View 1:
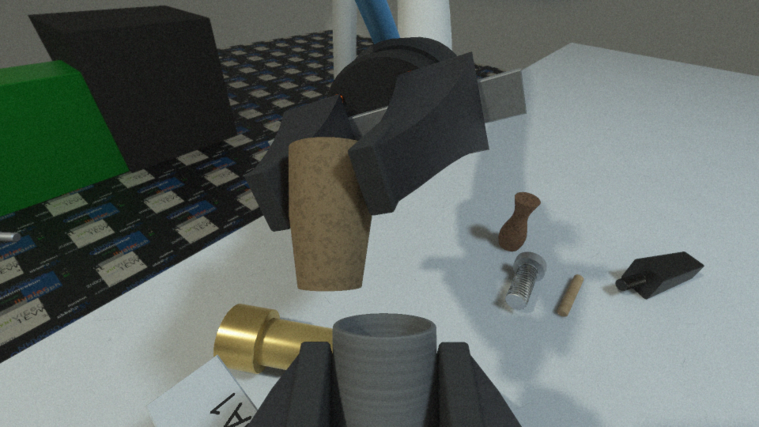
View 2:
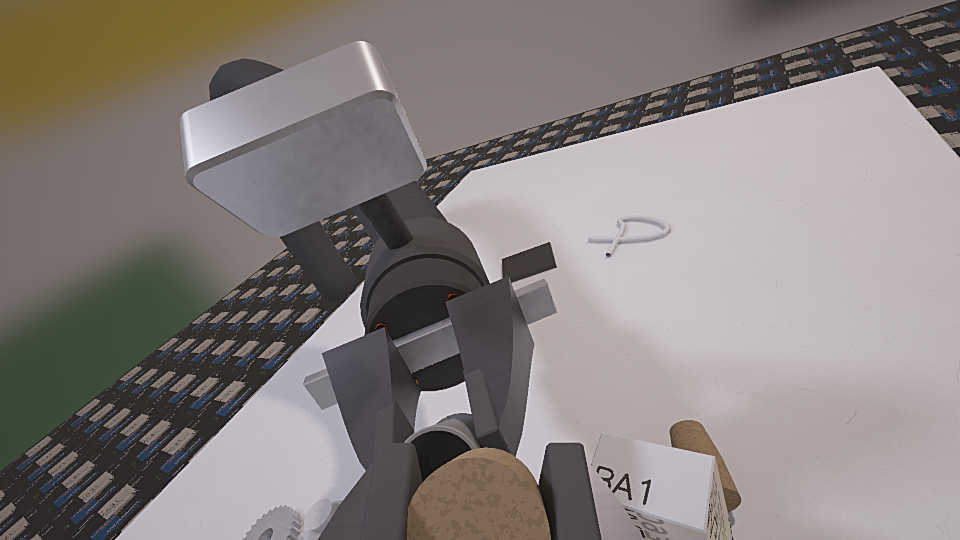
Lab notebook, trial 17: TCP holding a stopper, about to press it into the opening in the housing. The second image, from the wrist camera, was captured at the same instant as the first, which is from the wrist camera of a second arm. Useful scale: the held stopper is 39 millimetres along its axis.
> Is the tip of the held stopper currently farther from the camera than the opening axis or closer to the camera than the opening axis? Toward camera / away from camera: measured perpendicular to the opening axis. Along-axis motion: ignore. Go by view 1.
Farther
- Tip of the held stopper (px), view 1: [330, 286]
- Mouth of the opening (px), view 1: [384, 323]
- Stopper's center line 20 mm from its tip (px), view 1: [331, 216]
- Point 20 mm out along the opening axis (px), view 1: [384, 245]
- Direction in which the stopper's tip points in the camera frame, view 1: [0.00, 1.00, -0.09]
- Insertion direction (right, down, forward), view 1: [0.00, 1.00, -0.09]
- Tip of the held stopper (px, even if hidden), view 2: [495, 487]
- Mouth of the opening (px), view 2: [437, 475]
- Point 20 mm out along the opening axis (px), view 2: [418, 492]
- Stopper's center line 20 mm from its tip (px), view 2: [487, 508]
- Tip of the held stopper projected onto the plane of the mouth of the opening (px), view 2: [497, 480]
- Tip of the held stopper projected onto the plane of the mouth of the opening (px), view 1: [329, 317]
